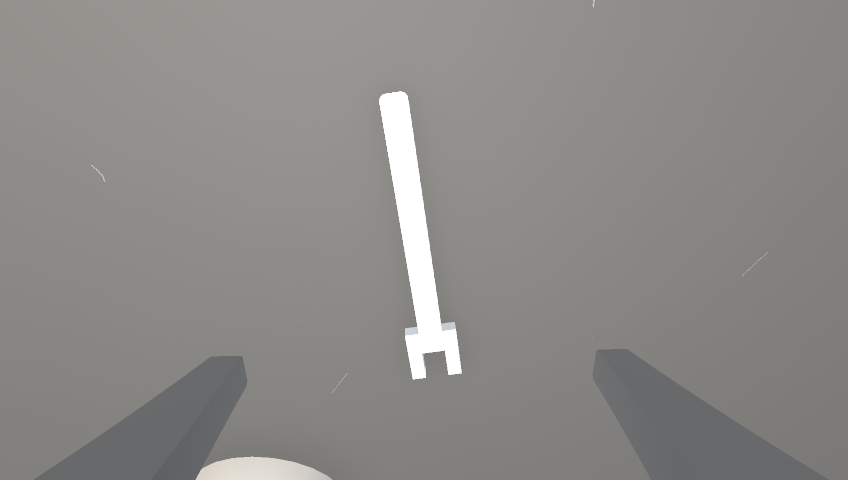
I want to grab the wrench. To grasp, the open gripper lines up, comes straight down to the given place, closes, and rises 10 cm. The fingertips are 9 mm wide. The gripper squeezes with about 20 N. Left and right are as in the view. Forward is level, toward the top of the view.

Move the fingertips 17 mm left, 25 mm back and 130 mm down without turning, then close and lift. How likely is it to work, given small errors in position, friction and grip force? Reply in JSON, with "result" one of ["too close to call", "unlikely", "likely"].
{"result": "unlikely"}

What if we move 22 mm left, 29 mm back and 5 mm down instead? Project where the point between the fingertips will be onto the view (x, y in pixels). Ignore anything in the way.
(342, 443)

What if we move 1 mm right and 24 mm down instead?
(423, 314)

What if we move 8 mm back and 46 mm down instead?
(419, 300)

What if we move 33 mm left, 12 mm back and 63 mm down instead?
(335, 290)

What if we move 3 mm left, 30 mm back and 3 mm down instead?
(408, 448)

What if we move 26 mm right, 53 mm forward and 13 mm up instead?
(578, 146)
